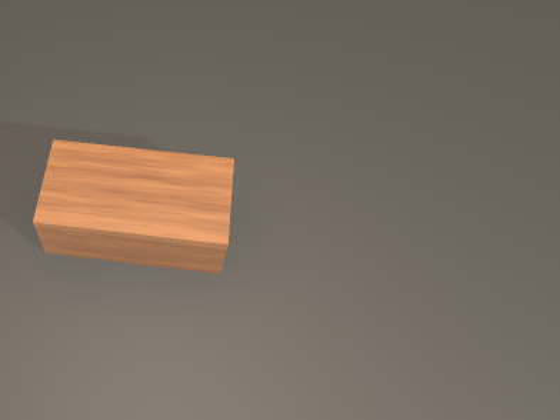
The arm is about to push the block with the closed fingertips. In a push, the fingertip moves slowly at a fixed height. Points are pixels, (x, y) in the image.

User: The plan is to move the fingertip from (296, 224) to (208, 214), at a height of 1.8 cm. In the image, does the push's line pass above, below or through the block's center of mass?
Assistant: Through it

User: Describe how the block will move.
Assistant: It slides along with almost no turn.
